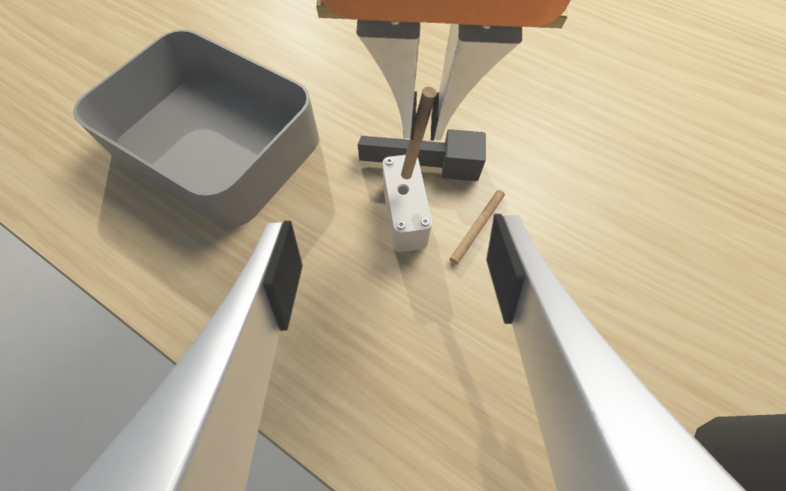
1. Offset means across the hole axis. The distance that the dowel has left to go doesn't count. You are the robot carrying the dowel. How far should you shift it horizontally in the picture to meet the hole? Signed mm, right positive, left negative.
-1.7 mm
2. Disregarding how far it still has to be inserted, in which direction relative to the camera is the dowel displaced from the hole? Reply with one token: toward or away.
away
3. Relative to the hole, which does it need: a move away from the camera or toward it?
toward
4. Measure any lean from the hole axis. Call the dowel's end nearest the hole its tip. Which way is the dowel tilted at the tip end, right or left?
Left
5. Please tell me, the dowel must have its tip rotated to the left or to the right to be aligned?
To the right.
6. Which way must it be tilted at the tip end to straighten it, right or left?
right
